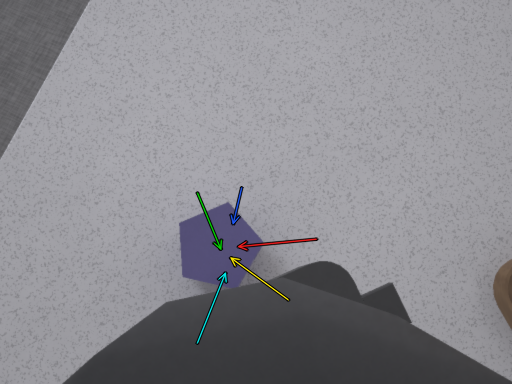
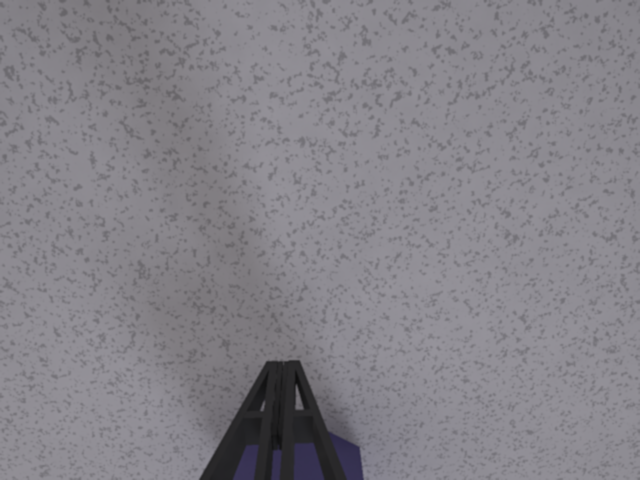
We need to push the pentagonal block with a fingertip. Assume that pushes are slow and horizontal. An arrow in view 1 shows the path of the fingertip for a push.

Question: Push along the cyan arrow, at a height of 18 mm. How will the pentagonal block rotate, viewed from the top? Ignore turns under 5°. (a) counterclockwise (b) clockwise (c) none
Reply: a

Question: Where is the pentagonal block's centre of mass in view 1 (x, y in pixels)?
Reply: [220, 248]
